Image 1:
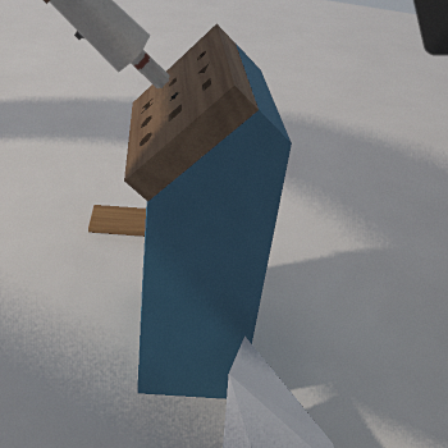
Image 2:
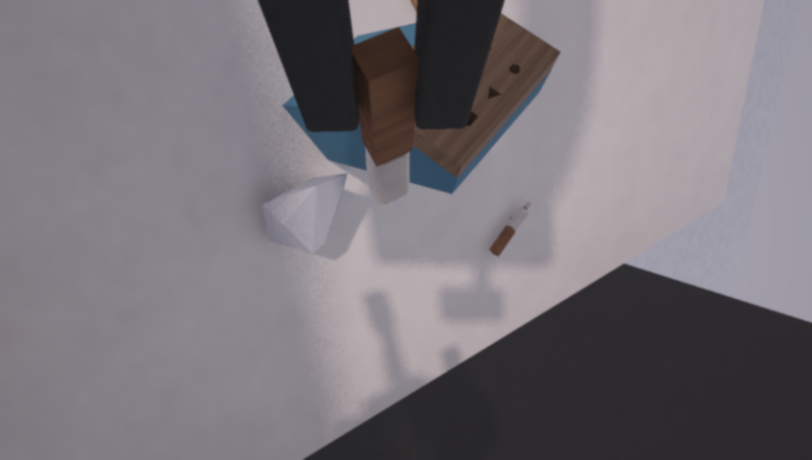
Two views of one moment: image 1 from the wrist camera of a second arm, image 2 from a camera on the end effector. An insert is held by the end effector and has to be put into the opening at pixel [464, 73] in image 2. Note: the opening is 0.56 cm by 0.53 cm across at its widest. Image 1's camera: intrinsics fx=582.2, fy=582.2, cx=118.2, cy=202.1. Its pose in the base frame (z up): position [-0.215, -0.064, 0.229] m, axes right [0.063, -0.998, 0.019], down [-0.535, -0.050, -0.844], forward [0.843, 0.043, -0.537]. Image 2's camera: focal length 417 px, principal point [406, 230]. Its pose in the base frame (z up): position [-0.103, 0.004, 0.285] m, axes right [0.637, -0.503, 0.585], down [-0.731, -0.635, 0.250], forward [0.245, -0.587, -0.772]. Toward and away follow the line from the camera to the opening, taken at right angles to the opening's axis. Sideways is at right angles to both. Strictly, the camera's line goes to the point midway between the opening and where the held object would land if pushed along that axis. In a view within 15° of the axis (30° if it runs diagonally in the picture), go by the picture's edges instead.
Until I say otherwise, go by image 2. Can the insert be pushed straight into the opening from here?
Not yet. Twist the insert 23° counterclockwise, as seen from its rear end. Move the insert 20.5 mm right and 76.0 mm away from the camera. Then push it straight in.
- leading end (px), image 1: [164, 83]
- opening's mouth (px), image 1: [174, 96]
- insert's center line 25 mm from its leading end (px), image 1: [96, 16]
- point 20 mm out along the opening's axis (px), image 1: [139, 62]
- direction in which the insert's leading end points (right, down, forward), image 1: [0.72, 0.61, 0.33]
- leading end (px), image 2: [389, 199]
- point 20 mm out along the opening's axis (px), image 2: [472, 40]
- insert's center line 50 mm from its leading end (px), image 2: [386, 114]
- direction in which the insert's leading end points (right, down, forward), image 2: [-0.03, 0.30, 0.95]
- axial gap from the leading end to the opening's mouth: 27.9 mm
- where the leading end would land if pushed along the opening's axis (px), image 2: [389, 225]
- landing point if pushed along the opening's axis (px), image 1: [232, 149]

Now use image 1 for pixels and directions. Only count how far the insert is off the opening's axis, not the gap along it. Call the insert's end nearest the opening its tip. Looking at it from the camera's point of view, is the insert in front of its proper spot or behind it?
front

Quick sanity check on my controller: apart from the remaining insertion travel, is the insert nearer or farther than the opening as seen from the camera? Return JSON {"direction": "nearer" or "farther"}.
{"direction": "nearer"}
